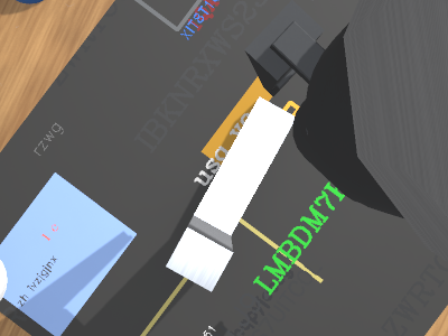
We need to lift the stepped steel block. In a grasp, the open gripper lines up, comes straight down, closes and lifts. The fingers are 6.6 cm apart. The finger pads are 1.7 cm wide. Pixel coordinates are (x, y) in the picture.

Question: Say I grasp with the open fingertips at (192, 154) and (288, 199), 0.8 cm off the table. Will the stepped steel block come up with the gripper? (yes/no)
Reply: yes
